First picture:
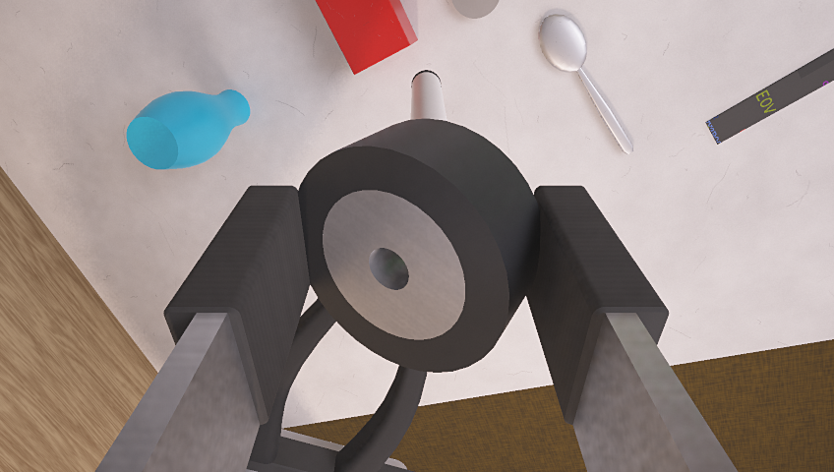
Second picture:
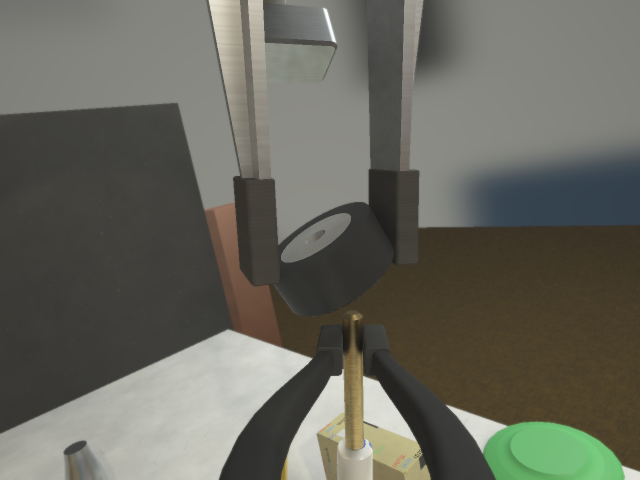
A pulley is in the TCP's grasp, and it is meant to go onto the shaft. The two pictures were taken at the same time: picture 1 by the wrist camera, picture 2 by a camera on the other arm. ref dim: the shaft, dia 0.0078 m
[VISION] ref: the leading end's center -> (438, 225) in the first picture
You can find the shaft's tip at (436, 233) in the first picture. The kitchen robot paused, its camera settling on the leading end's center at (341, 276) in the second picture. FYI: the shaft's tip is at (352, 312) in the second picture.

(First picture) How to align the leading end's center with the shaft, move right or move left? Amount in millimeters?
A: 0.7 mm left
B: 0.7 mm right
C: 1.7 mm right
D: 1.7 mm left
A
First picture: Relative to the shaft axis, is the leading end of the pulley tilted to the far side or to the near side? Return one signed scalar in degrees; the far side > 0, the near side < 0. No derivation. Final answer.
+6
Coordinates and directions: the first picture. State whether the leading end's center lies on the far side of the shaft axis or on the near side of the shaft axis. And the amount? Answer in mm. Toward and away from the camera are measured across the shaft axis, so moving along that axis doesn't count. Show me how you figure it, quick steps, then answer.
The first picture: leading end at (438, 225), shaft at (436, 233)
The second picture: leading end at (341, 276), shaft at (352, 312)
Let g be the gap along the axis, d the offset away from the first picture's camera, and s the offset to the right in the first picture
s ≈ 0.7 mm
In the first picture it looks -1.7 mm out along the axis: 0.54 g + 0.84 d = -1.7
In the second picture it looks 14.1 mm out along the axis: 0.93 g - 0.33 d + 0.19 s = 14.1
Solving: g = 11.6 mm, d = -9.5 mm
Answer: Near side, 9.5 mm
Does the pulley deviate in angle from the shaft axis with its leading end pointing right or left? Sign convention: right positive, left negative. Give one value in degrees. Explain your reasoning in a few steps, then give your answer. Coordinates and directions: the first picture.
Leading end at (438, 225)
20 mm back along its center line: (388, 268)
If it were straight, that would be at (443, 281)
The difference has a component of 53.7 px left
At about 5.38 px/mm, that's 53.7 / 5.38 = 10.0 mm
Its back end leans asin(10.0 / 20) = 30° that way, so its leading end points right
Answer: +30
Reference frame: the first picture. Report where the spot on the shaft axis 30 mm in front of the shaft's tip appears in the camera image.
(441, 314)
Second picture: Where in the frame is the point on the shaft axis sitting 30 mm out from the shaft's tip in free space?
(351, 236)
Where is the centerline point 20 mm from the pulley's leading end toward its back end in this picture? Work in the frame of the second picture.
(315, 237)
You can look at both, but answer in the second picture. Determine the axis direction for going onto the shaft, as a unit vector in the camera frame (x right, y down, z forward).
[0.03, 0.98, 0.22]
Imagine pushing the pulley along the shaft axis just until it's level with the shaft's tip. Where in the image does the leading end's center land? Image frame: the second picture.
(341, 304)
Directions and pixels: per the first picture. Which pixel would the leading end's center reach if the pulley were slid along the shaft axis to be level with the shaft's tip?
(436, 199)
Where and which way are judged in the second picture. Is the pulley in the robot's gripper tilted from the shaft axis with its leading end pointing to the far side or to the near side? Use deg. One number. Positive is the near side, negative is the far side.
-11
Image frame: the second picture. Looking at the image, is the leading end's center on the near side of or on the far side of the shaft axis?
Far side
